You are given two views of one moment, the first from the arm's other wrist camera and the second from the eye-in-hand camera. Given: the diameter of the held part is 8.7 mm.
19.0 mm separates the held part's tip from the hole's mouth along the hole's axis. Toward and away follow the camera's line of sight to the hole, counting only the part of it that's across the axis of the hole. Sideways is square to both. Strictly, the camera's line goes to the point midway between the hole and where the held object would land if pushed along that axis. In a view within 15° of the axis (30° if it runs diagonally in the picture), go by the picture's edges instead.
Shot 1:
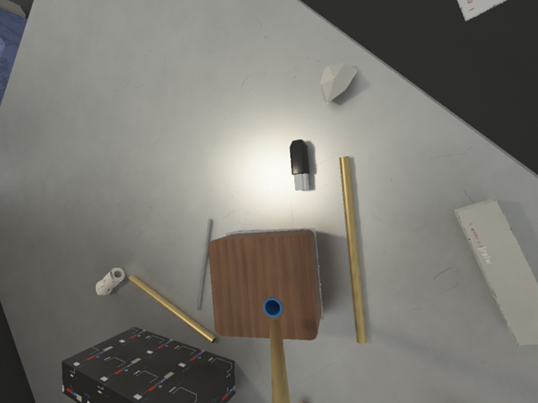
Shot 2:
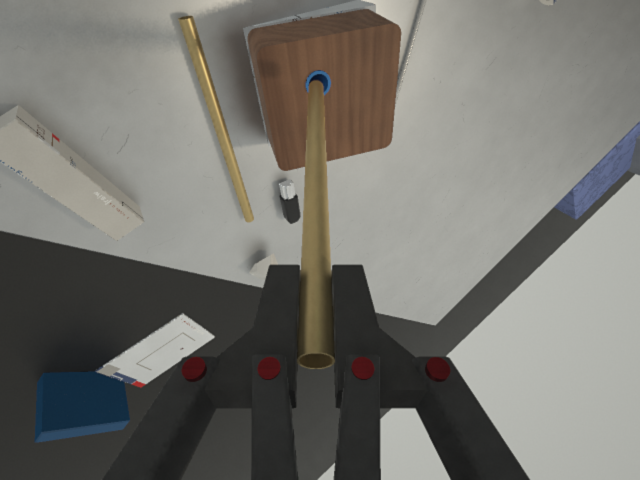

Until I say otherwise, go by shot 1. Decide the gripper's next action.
Swing the held part's tail end 14° left and 8° farther from the camera, pivoting on its tip. Shift the held part 8.7 mm left. Then slide it straight in.
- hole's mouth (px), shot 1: (272, 307)
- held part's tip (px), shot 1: (275, 325)
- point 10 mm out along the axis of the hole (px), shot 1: (269, 312)
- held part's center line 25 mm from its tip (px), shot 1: (276, 342)
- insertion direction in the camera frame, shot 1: [0.27, 0.00, 0.96]
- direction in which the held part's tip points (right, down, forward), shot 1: [0.00, 0.00, 1.00]
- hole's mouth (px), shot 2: (318, 84)
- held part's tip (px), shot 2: (315, 88)
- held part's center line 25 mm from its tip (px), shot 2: (315, 106)
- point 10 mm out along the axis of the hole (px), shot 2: (322, 90)
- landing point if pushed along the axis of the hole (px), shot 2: (307, 76)
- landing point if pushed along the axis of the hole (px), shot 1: (280, 315)
